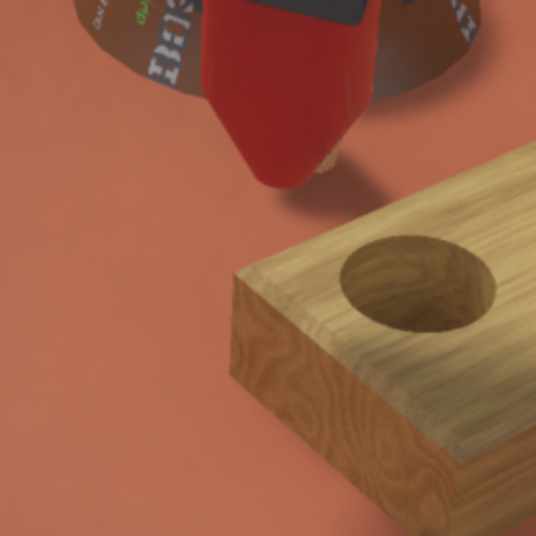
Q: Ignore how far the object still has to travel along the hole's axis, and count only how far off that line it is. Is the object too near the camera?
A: Yes
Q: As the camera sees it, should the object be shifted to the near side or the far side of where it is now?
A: the far side
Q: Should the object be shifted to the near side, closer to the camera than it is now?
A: No
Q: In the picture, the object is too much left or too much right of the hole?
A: Too much left
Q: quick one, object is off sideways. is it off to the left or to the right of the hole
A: to the left
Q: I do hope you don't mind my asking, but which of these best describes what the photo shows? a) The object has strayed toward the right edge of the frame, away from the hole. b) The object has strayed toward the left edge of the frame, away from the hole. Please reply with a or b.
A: b
